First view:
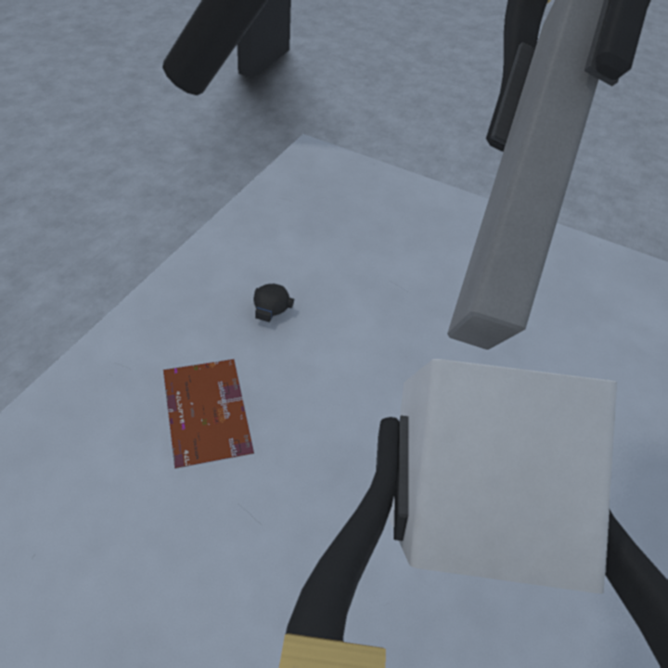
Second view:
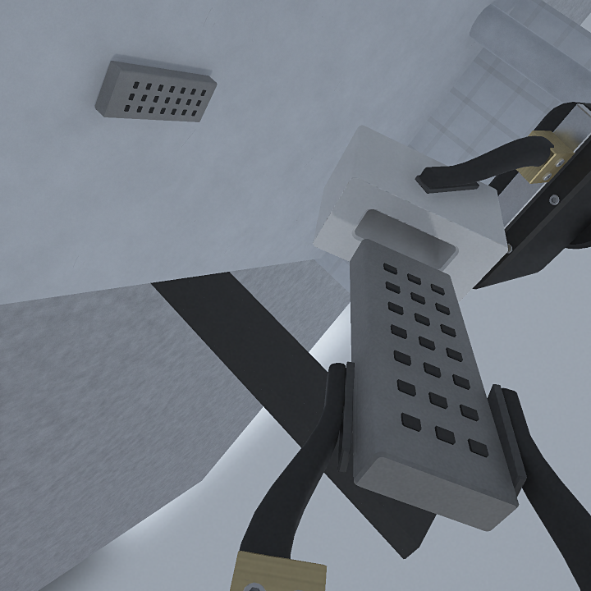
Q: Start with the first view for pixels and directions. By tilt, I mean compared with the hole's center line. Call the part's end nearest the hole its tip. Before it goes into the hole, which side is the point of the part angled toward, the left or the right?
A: It's angled toward the left.

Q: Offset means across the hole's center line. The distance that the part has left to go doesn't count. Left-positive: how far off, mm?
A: 4 mm

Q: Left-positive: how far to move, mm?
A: -4 mm

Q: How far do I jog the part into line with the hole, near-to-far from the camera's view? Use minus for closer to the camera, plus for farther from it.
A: +1 mm
